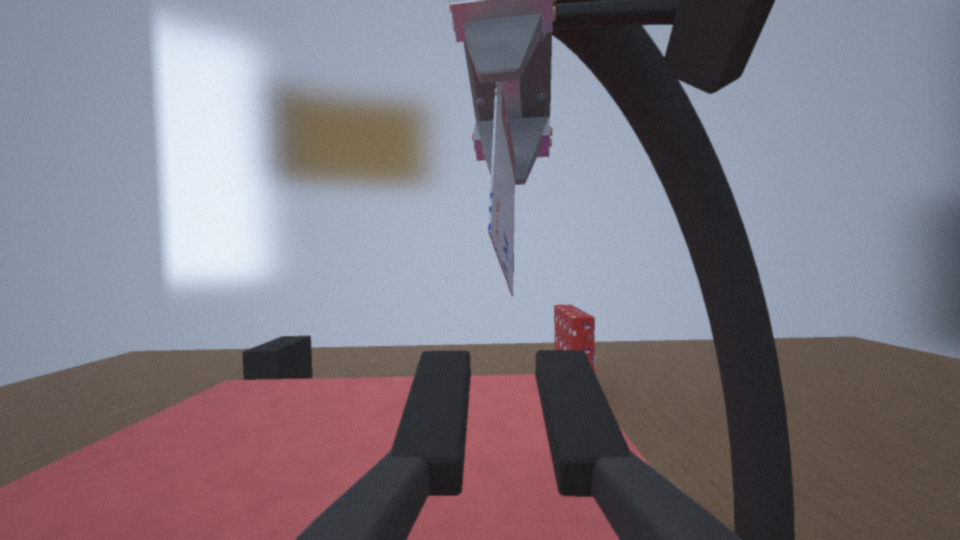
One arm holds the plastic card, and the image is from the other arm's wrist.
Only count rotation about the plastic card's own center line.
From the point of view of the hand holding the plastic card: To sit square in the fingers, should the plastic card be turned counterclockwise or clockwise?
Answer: counterclockwise
